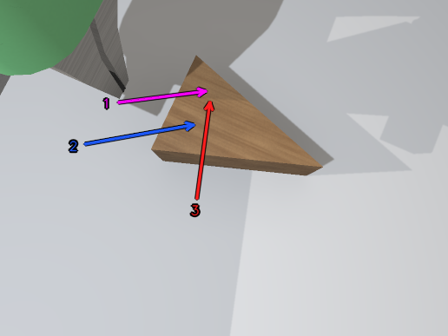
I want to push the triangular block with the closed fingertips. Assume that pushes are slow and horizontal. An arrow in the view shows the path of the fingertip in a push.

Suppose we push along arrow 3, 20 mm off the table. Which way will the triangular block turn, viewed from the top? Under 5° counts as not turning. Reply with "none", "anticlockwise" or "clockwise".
clockwise
